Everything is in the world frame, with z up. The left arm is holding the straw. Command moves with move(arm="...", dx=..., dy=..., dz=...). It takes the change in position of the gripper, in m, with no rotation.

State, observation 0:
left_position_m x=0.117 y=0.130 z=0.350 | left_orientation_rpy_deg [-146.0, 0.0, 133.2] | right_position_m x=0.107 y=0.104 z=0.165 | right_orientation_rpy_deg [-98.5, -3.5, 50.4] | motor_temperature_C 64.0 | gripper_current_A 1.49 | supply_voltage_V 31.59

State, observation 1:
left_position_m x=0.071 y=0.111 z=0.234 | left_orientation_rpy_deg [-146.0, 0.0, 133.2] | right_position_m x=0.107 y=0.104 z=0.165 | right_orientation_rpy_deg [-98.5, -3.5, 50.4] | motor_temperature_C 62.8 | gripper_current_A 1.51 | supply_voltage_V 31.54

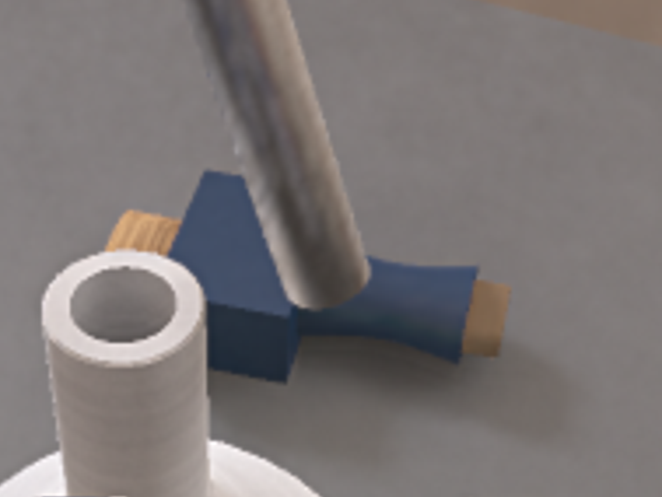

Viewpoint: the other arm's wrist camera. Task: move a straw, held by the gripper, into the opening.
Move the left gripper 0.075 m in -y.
move(arm="left", dx=0.000, dy=-0.075, dz=0.000)
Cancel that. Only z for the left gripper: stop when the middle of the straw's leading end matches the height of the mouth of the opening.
move(arm="left", dx=0.000, dy=0.000, dz=-0.002)
